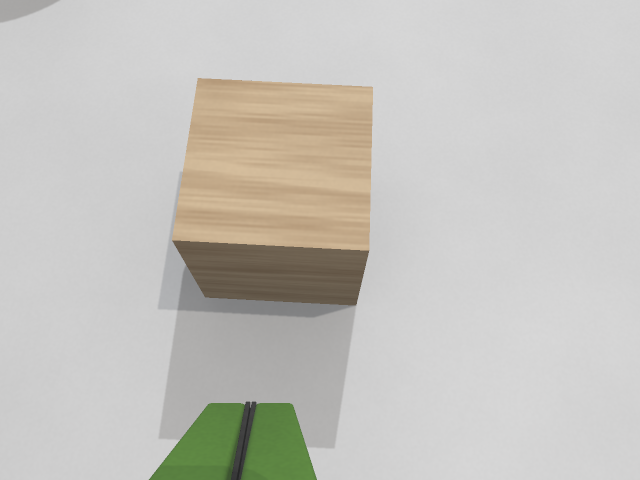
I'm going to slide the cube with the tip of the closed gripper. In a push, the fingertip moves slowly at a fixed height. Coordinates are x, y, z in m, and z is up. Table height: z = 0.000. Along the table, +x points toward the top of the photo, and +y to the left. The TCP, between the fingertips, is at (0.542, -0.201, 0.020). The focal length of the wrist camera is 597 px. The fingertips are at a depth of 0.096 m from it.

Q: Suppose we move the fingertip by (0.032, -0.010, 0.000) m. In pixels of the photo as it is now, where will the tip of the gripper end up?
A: (316, 231)

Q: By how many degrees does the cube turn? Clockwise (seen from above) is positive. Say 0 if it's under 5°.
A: -11
